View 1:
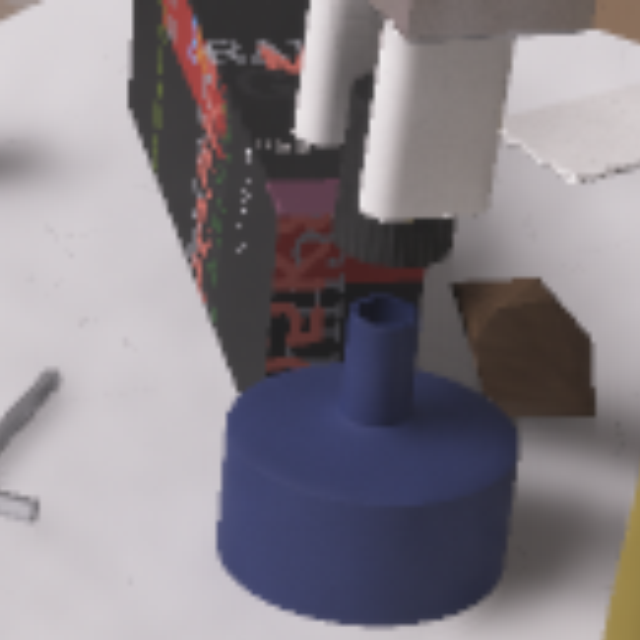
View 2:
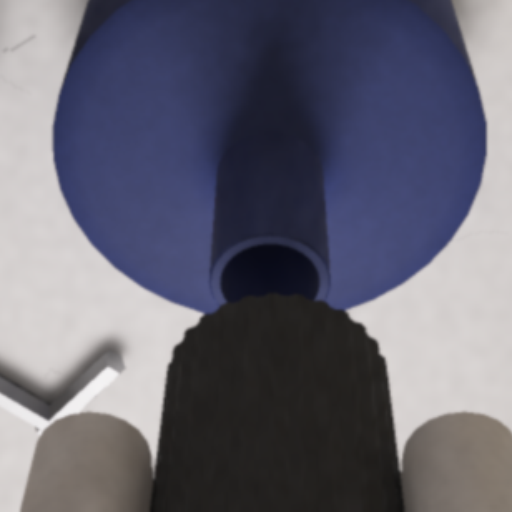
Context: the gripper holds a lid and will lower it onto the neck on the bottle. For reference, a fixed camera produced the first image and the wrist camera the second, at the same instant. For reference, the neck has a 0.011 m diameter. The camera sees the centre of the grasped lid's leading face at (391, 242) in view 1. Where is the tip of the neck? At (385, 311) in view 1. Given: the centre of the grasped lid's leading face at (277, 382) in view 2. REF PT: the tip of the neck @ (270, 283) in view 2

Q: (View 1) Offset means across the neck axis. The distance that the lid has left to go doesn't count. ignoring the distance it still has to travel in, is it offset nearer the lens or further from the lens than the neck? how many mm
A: nearer the lens, 1 mm
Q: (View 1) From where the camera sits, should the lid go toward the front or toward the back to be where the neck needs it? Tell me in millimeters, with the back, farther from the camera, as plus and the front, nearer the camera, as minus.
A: +1 mm
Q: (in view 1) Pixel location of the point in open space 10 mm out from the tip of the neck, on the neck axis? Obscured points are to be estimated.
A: (392, 250)
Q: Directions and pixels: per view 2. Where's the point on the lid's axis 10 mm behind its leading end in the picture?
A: (277, 477)
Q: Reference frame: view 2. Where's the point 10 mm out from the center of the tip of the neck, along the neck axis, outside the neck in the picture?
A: (270, 363)
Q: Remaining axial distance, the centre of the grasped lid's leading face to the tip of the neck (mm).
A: 12 mm
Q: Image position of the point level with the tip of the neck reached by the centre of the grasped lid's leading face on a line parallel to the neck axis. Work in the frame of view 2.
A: (276, 287)
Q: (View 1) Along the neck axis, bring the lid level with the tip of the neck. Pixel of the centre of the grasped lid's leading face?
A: (383, 313)
